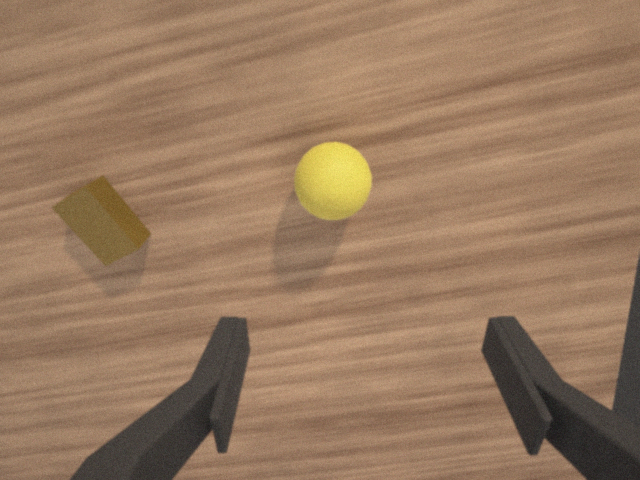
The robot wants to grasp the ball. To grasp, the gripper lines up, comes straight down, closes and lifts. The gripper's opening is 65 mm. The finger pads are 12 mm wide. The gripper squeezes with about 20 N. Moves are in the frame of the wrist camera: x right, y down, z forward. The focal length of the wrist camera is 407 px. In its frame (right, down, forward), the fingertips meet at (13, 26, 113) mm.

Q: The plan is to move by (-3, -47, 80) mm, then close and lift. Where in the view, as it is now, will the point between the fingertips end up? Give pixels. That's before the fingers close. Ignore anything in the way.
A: (341, 196)

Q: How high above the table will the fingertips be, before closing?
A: 35 mm

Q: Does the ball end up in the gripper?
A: No
